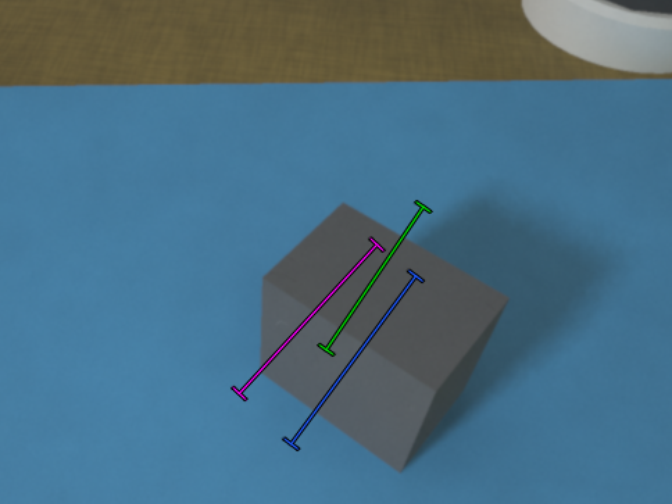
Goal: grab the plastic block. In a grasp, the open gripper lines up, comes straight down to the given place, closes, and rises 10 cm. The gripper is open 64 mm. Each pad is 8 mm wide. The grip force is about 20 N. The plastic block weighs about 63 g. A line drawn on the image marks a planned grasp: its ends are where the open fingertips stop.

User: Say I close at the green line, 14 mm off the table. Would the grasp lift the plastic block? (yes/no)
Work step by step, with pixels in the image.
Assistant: Open fingertips: [326, 349] and [423, 206]
Way in: a finger hits the plastic block at [349, 289].
Answer: no
